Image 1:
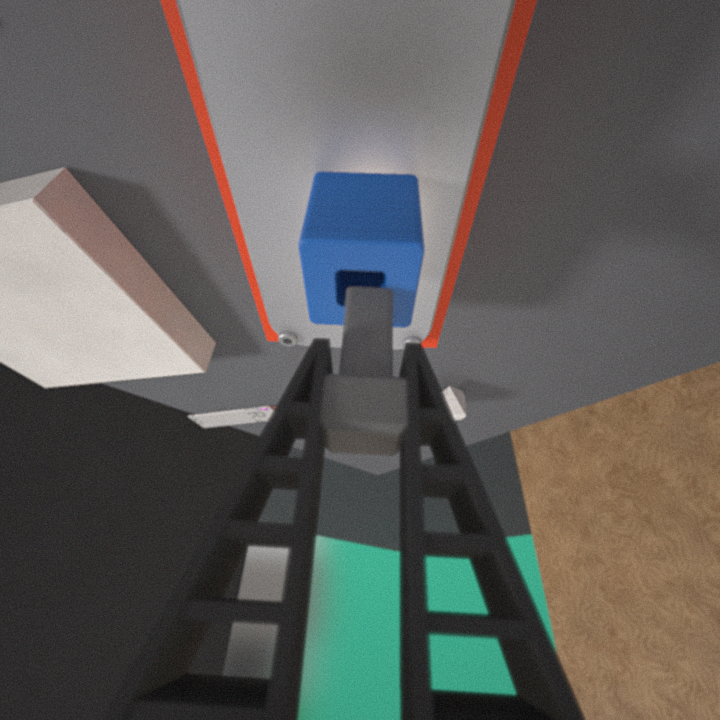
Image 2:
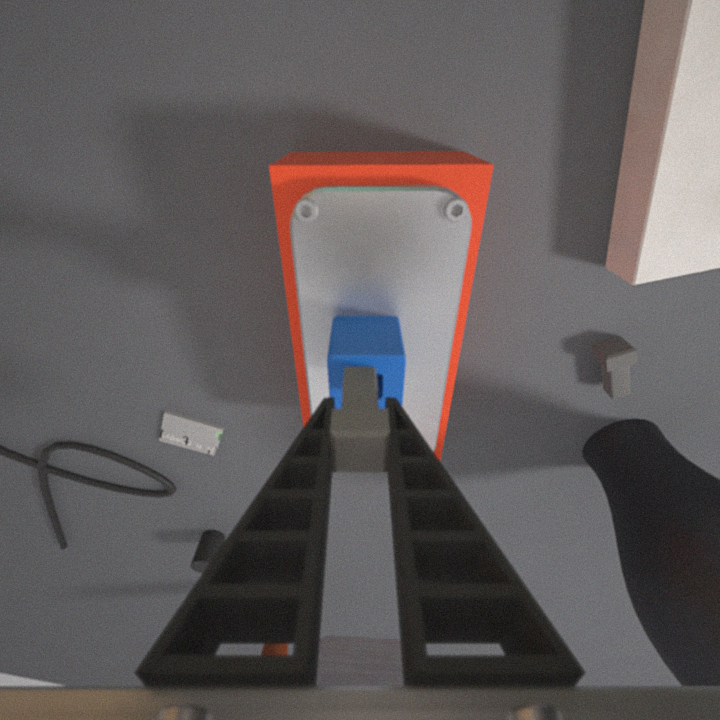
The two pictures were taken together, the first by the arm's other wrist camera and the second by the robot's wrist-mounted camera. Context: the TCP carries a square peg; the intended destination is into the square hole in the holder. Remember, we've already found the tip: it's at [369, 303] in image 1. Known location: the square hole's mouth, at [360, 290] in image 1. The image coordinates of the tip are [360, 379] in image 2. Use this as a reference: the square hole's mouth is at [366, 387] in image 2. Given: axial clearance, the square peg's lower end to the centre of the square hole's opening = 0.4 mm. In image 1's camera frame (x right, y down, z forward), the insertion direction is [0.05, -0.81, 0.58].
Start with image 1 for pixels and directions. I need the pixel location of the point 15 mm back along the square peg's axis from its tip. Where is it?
[366, 367]

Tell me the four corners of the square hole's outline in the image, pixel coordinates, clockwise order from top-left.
[334, 269], [387, 271], [383, 308], [337, 306]

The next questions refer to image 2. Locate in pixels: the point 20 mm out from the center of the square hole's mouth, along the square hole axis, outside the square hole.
[367, 438]

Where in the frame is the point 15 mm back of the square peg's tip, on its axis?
[360, 413]

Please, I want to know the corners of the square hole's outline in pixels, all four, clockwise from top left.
[349, 373], [383, 373], [382, 399], [350, 399]

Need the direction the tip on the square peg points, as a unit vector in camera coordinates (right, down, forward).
[0.00, -0.52, 0.85]

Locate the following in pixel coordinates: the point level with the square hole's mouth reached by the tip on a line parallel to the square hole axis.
[360, 378]

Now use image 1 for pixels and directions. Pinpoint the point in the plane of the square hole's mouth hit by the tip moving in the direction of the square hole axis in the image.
[369, 301]

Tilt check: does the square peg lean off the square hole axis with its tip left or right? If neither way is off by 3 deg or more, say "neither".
neither

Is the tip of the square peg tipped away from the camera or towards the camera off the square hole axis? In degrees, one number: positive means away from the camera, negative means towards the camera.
-3.5

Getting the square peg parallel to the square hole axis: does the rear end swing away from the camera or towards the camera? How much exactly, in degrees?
3.5 deg towards

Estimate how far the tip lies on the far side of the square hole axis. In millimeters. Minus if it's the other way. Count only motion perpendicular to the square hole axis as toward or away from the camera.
3

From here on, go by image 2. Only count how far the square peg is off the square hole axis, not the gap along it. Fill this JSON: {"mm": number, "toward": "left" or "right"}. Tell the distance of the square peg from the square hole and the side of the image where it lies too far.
{"mm": 2, "toward": "left"}

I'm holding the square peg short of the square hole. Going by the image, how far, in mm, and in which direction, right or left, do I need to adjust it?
2 mm, right
